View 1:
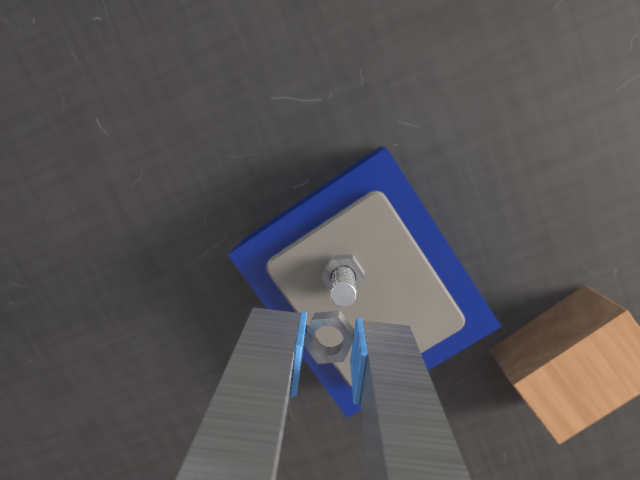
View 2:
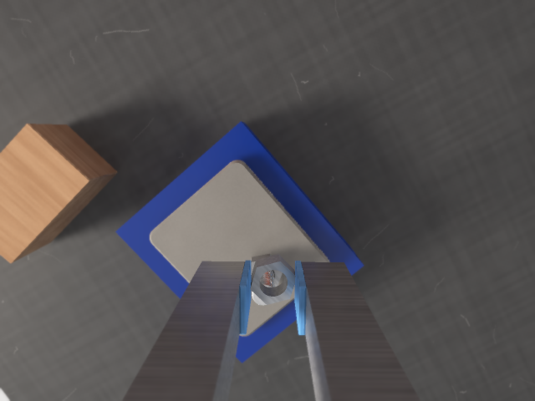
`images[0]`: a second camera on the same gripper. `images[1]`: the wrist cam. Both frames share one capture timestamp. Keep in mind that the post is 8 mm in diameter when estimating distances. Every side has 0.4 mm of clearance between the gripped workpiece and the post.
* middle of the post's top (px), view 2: (263, 295)
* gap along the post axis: 6 mm

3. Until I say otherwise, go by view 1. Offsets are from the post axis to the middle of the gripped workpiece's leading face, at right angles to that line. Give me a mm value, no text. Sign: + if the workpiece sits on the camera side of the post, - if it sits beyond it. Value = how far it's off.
-9
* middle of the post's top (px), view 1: (343, 295)
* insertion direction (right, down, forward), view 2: [-0.02, -0.18, 0.98]
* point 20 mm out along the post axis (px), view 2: (263, 322)
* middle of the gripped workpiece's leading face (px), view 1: (330, 332)

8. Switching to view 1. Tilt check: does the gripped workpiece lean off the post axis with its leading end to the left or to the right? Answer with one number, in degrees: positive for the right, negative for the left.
3
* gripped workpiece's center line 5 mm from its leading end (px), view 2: (273, 281)
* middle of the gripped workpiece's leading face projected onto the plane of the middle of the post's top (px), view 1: (330, 324)
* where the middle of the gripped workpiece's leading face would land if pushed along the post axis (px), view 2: (271, 268)
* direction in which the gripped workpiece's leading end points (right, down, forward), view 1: [0.09, -0.16, 0.98]
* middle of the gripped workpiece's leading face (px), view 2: (271, 274)
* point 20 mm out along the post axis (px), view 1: (343, 319)
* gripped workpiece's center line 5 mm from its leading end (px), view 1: (328, 338)
